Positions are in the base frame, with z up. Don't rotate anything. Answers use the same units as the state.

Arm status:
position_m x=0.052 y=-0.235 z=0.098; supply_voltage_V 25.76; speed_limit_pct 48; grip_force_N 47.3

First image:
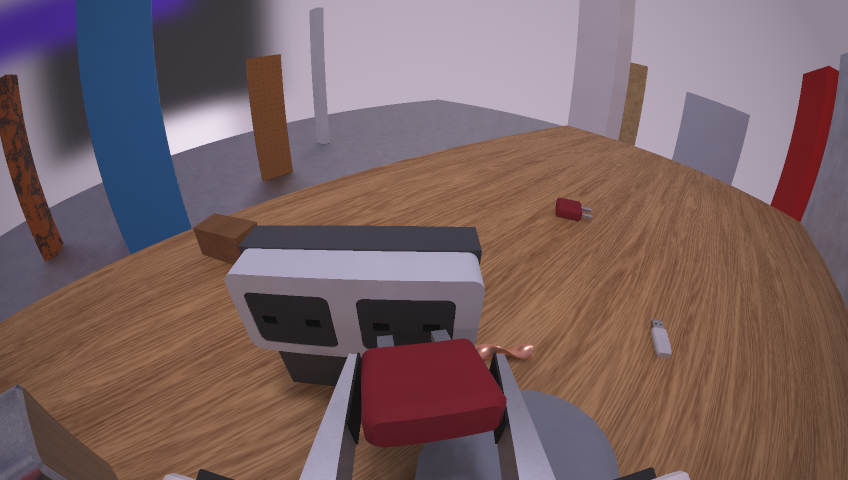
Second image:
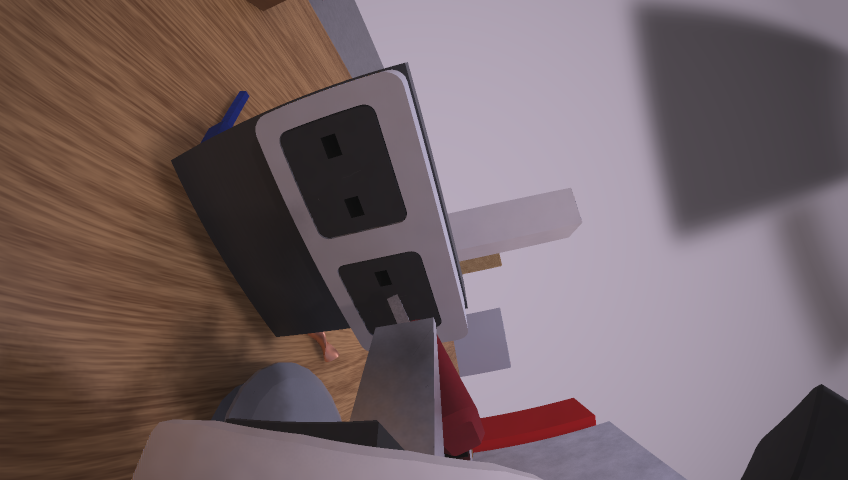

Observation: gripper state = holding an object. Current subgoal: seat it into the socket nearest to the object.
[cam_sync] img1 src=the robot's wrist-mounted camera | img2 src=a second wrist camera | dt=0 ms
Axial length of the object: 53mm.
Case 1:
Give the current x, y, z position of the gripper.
x=0.052 y=-0.235 z=0.098
